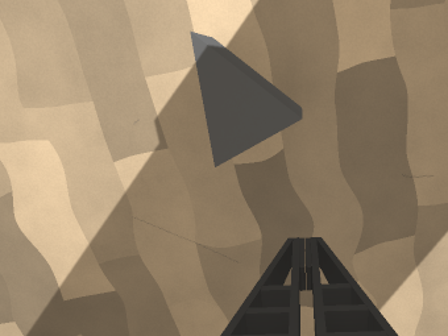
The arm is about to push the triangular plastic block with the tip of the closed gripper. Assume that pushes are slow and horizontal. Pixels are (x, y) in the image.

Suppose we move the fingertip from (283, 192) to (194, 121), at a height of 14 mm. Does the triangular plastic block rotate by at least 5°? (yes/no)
yes
